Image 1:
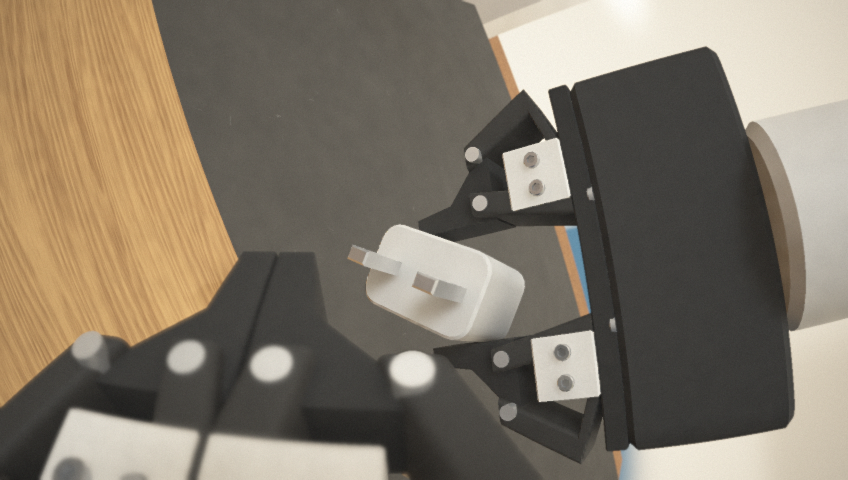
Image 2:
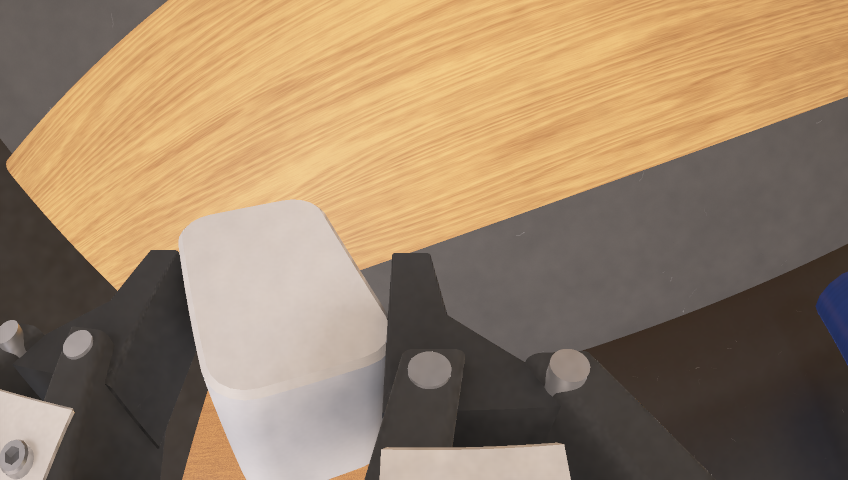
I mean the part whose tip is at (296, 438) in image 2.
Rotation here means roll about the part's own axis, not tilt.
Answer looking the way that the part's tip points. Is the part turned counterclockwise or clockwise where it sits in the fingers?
Counterclockwise
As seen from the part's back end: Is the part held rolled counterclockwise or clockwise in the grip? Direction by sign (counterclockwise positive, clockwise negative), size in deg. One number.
+28
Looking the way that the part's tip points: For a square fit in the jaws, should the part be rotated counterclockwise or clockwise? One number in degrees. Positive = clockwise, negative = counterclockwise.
+28
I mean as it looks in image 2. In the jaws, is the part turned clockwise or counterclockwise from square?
Counterclockwise
